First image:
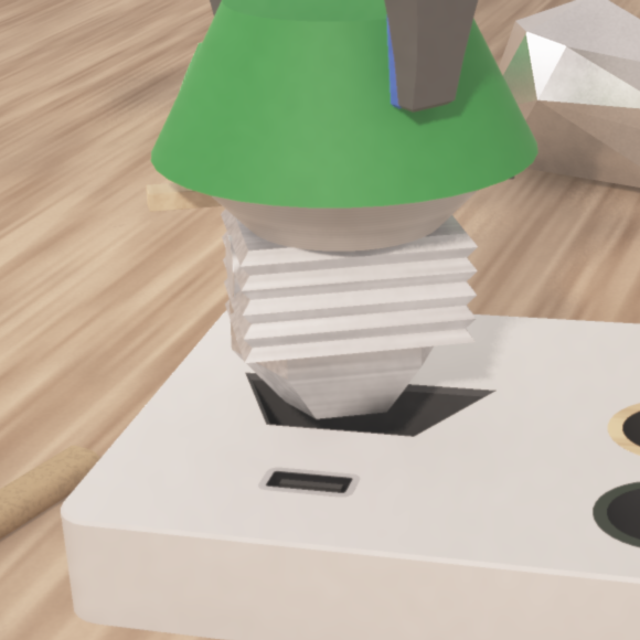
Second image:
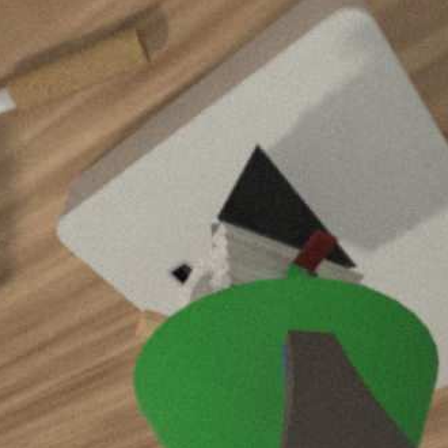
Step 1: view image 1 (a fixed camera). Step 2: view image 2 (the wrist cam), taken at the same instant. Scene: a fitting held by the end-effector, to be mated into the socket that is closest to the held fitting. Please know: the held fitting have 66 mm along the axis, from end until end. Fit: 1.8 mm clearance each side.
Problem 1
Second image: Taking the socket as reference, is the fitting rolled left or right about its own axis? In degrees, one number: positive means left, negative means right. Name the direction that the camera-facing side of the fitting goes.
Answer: 26
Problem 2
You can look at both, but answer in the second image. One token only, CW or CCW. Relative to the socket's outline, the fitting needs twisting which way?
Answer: CW
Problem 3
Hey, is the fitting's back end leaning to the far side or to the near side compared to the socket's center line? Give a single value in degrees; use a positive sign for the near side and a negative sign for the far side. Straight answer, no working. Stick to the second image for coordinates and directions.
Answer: -1
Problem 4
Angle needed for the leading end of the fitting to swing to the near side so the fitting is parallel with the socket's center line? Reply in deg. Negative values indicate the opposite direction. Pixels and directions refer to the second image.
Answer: -1
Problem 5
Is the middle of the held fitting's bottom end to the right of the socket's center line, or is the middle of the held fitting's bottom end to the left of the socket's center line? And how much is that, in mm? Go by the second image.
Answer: 4 mm left
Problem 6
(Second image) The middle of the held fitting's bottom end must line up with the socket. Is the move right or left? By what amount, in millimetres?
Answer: 4 mm right
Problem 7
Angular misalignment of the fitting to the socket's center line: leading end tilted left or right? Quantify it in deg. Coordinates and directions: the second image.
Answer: 1° left
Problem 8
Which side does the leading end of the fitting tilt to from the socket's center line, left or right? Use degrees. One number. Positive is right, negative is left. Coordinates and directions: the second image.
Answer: -1
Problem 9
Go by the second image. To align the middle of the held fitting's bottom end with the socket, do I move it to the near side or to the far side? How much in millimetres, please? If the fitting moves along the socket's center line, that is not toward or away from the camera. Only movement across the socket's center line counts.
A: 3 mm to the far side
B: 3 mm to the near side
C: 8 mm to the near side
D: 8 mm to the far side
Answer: B
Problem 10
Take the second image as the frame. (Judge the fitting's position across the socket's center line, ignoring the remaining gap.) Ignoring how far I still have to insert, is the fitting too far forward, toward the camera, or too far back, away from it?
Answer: It's too far back.
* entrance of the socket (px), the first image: (354, 405)
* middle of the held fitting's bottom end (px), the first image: (347, 405)
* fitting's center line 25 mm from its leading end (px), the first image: (345, 260)
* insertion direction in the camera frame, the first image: [0.06, 0.92, 0.40]
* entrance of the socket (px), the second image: (278, 230)
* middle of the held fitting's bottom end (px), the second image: (262, 246)
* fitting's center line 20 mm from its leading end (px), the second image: (271, 304)
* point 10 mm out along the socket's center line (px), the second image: (282, 256)
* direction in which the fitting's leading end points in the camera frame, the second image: [-0.01, -0.68, 0.73]
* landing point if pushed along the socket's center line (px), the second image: (262, 241)
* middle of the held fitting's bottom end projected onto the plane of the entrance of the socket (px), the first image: (347, 418)
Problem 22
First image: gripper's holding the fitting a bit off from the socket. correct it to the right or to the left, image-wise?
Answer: to the right
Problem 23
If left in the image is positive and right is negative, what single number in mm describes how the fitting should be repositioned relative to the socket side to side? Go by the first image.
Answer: -1 mm
